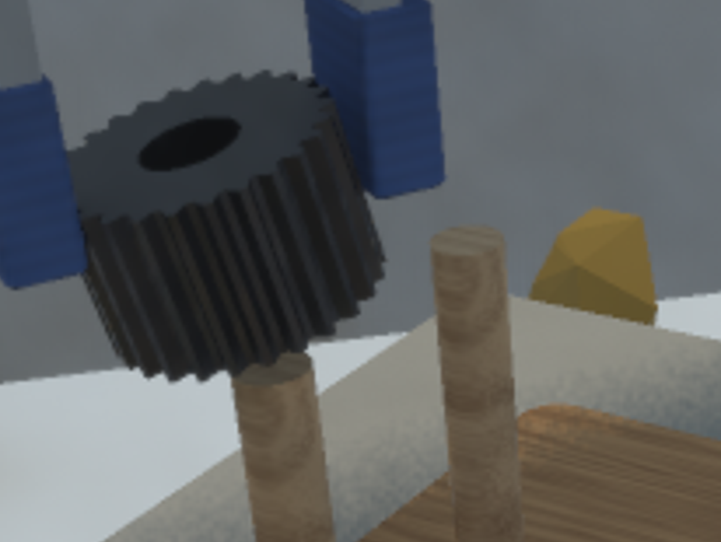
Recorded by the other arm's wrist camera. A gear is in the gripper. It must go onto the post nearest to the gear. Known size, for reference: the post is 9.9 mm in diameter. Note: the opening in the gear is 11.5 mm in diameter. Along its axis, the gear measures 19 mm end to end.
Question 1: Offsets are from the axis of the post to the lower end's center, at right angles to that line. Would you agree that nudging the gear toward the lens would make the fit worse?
Yes
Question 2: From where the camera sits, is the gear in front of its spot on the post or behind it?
in front
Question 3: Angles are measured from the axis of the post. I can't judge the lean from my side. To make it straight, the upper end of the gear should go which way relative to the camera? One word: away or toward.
away
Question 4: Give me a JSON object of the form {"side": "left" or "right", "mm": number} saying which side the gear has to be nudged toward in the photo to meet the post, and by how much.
{"side": "right", "mm": 1.4}
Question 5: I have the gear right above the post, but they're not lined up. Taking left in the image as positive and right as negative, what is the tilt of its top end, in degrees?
12°
